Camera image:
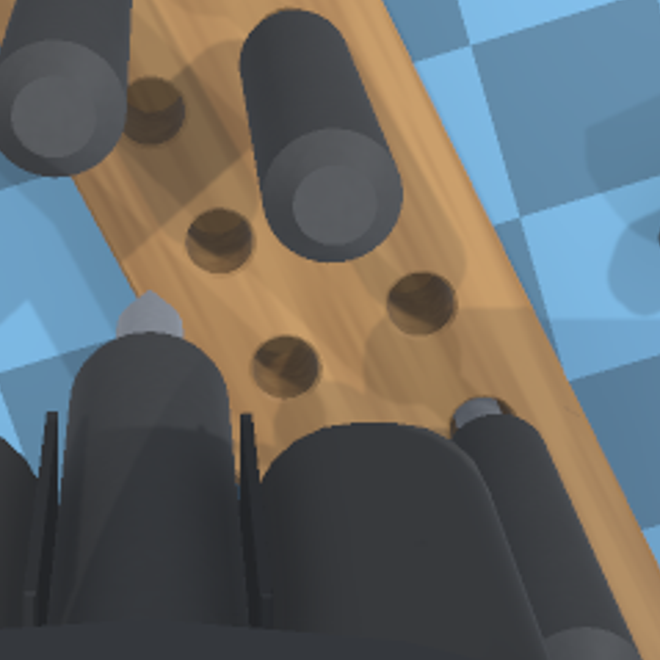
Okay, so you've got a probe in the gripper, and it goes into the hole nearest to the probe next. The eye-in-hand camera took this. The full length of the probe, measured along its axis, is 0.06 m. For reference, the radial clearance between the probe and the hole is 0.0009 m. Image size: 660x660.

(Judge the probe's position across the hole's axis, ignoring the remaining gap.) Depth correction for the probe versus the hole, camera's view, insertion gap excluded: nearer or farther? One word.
nearer
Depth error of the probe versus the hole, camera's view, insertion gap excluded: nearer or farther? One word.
farther
